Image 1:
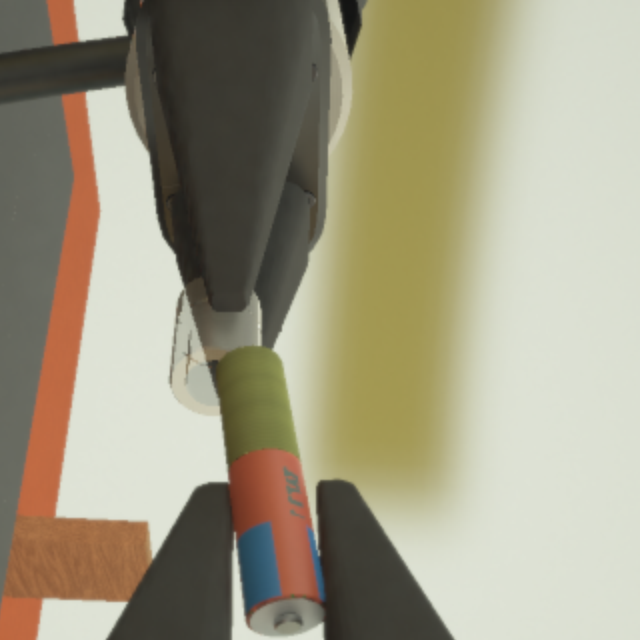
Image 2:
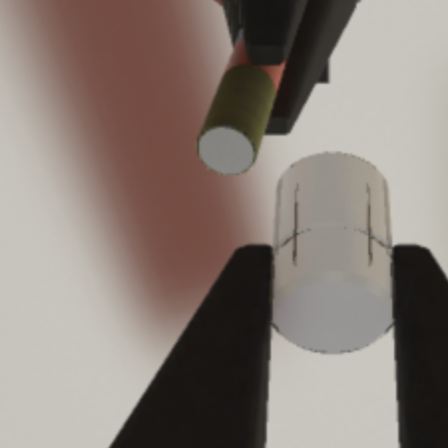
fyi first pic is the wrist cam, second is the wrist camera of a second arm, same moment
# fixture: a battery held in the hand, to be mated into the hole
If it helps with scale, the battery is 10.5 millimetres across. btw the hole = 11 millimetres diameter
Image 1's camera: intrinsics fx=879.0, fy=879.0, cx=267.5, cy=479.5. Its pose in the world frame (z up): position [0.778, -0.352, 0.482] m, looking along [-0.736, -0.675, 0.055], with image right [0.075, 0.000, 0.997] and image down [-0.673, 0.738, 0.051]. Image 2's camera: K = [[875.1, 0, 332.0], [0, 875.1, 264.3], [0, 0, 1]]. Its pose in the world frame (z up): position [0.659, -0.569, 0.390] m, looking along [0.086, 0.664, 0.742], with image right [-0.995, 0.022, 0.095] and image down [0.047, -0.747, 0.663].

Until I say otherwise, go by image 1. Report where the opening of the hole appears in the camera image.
(215, 383)
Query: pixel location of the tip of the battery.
(249, 368)
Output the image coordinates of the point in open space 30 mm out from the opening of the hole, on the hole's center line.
(209, 505)
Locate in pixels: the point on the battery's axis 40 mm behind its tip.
(283, 591)
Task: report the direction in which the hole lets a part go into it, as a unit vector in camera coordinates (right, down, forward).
[-0.01, -0.72, 0.69]
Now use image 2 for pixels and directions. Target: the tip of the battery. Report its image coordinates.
(226, 151)
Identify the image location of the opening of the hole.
(332, 193)
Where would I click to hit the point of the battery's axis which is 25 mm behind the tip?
(251, 77)
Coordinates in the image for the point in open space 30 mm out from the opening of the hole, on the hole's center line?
(332, 74)
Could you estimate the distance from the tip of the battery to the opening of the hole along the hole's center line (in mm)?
18 mm
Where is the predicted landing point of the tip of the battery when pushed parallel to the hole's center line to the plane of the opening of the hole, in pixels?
(216, 227)
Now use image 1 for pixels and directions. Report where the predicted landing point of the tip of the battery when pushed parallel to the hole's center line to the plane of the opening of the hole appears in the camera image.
(249, 301)
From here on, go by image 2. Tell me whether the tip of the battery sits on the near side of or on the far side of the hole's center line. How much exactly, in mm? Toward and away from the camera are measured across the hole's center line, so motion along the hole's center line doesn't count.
far side, 9 mm
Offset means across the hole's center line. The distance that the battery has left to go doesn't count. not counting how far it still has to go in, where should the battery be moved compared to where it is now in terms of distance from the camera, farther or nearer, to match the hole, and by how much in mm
nearer, 9 mm
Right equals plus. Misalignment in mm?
-17 mm
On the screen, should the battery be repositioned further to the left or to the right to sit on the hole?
It should be repositioned further to the right.
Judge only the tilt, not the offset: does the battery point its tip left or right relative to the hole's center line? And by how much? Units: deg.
left, 7°
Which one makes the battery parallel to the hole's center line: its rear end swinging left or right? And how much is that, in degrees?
left, 7°
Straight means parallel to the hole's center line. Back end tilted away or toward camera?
away
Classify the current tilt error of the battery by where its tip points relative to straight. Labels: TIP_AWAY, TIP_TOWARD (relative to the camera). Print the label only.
TIP_TOWARD
